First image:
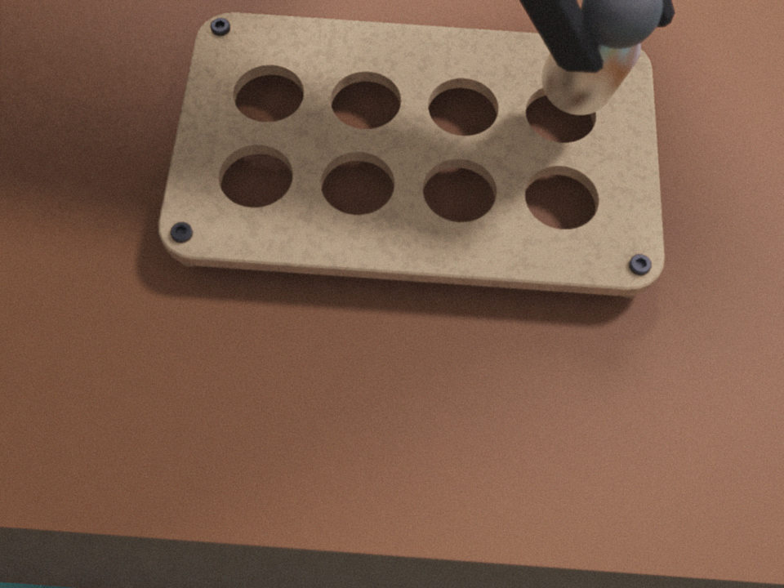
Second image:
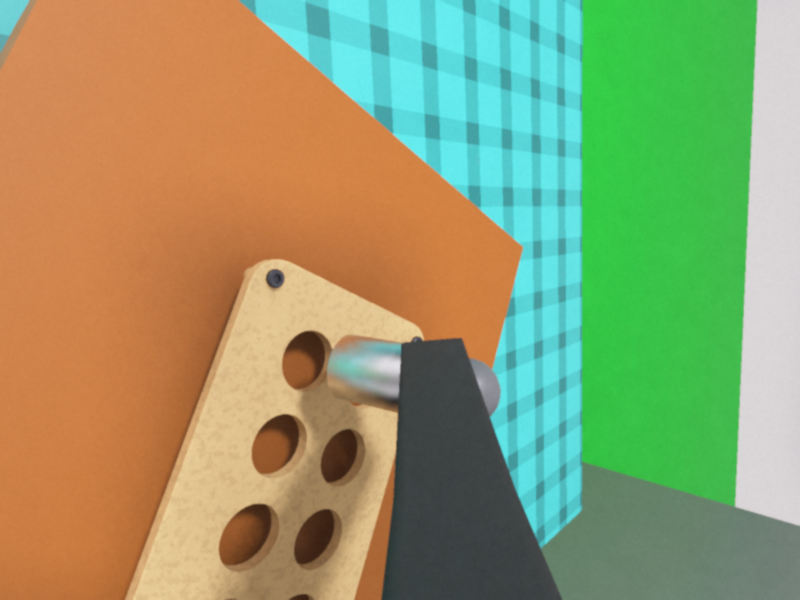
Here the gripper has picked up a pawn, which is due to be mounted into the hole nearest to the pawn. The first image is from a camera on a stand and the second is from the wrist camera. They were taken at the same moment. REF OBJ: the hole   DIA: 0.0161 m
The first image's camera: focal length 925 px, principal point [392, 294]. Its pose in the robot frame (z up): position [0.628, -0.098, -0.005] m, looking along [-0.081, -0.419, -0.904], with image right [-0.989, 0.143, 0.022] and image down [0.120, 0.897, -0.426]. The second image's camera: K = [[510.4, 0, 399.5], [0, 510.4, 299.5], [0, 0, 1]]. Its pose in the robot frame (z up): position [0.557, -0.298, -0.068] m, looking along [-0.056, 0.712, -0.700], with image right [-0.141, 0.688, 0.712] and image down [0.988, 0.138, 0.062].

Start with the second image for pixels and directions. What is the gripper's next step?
Tilt the pawn's tail end 15° towards the camera, pivoting on its leading end. Shift the pawn 1.0 mm down in the image and 1.2 mm towards the camera. Then guide it straight in.
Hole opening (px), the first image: [560, 113]
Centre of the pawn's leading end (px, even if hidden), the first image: [577, 80]
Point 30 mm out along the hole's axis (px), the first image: [589, 22]
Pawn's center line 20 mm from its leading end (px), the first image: [603, 38]
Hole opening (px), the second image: [308, 361]
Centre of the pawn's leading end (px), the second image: [345, 365]
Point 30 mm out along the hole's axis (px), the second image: [388, 380]
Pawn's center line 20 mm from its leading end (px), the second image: [417, 381]
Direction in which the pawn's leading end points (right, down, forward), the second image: [-0.86, -0.11, 0.49]
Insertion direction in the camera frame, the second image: [-0.71, -0.06, 0.70]
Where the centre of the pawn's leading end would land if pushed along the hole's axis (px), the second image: [313, 358]
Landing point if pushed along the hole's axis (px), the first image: [565, 117]
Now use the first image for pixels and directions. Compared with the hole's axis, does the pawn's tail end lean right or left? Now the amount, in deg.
6° right
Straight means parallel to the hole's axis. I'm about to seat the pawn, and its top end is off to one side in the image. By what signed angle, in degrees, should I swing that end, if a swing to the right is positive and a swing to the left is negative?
-6°
